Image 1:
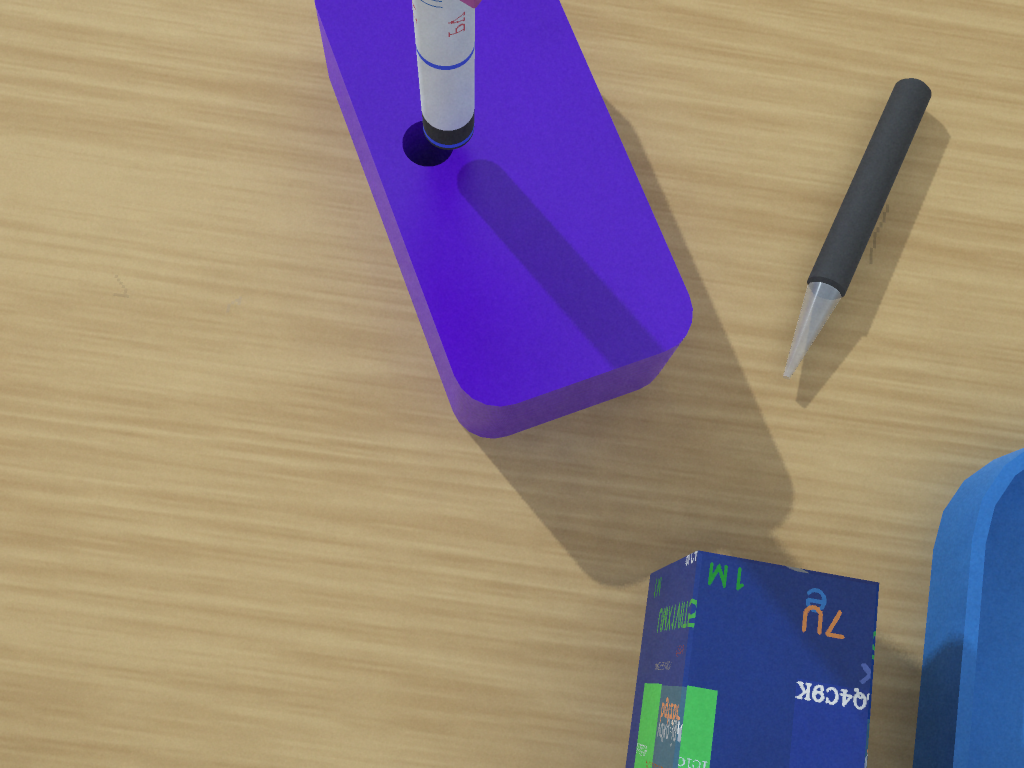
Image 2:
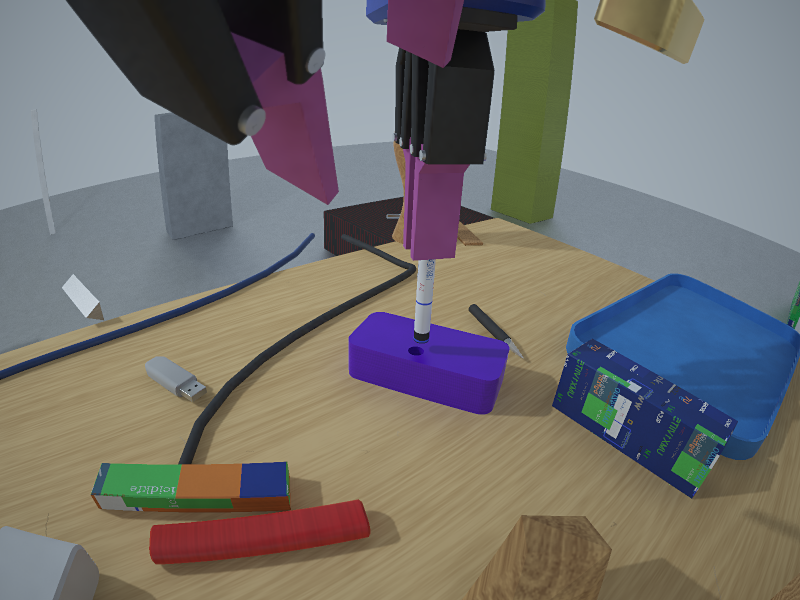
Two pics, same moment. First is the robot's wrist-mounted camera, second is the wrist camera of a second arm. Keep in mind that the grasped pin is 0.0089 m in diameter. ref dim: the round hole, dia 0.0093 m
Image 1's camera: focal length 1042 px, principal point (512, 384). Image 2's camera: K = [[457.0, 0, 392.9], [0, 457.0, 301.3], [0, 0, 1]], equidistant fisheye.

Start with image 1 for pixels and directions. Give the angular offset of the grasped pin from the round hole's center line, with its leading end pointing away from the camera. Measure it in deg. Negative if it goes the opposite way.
0
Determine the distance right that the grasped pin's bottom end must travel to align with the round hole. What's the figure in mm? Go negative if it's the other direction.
-3.7
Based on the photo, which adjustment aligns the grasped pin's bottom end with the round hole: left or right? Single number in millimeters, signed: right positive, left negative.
-3.7
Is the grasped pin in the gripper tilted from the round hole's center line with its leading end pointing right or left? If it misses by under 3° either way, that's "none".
none
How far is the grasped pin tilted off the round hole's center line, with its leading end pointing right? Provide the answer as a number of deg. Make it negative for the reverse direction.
1
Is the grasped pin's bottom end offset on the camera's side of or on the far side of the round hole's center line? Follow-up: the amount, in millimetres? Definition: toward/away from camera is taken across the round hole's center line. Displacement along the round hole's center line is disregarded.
camera's side, 0.3 mm
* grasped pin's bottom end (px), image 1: (448, 126)
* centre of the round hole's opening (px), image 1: (428, 143)
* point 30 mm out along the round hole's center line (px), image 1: (425, 46)
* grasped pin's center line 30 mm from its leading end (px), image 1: (444, 24)
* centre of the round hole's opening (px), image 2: (416, 350)
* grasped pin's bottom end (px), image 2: (421, 339)
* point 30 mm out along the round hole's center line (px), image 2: (419, 305)
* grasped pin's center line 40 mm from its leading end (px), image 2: (425, 276)
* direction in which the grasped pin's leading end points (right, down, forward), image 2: [-0.03, 0.87, 0.49]
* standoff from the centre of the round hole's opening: 6.6 mm
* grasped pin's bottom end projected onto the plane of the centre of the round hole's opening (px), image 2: (420, 348)
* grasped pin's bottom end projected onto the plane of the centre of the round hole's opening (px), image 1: (448, 145)
